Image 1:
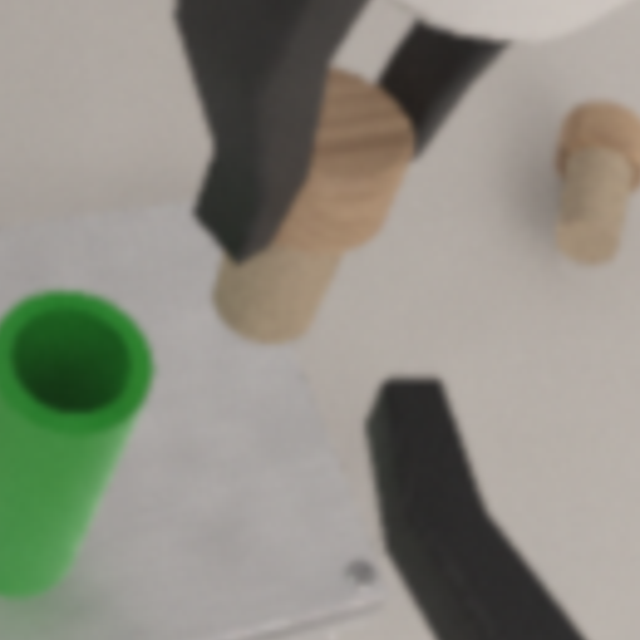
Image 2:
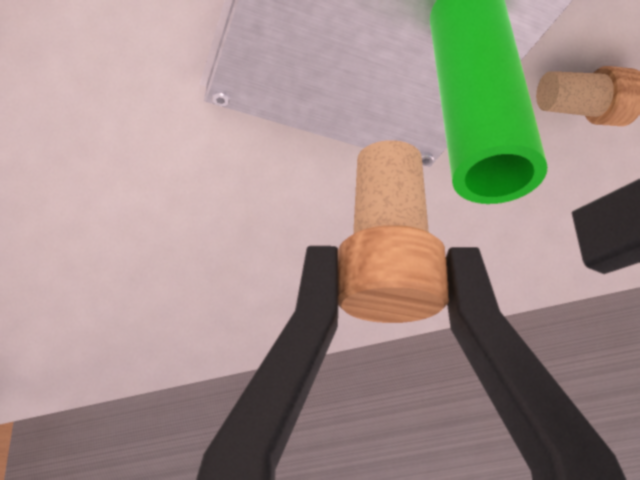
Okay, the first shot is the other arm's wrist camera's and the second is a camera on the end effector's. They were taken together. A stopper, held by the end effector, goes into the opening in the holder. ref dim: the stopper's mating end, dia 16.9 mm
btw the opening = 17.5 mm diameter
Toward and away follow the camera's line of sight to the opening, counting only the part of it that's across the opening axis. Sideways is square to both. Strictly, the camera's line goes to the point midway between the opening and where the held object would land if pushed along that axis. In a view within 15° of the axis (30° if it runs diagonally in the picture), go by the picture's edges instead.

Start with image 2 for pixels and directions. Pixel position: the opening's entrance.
[499, 176]
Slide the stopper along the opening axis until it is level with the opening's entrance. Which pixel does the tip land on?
[388, 152]
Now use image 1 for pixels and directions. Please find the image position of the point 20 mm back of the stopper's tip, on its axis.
[295, 211]
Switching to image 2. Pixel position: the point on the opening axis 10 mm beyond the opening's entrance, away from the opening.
[505, 207]
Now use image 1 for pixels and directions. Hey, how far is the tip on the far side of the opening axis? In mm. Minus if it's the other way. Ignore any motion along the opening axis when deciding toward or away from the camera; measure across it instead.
+21.0
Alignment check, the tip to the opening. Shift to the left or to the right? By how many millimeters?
22.2 mm left
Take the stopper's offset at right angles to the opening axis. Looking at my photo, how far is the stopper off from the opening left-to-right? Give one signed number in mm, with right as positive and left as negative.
+22.2 mm
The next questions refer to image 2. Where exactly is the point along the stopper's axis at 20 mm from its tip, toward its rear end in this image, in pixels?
[390, 232]
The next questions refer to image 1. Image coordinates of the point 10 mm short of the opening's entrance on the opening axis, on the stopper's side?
[83, 322]
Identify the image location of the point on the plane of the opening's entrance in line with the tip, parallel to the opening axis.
[258, 311]
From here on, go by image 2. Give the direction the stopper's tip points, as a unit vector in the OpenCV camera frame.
[0.03, -0.89, 0.46]
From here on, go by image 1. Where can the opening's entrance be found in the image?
[71, 359]
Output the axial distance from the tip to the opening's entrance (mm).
2.4
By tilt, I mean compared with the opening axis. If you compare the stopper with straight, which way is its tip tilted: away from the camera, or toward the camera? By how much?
Toward the camera, 4 degrees
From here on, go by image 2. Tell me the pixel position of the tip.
[389, 159]
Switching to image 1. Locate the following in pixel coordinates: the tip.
[263, 303]
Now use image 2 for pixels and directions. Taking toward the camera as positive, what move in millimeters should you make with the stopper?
-15.9 mm
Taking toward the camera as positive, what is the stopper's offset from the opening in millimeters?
15.9 mm
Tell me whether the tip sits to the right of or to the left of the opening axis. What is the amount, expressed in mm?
26.0 mm left
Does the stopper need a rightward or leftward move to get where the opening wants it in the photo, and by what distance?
Rightward, 26.0 mm
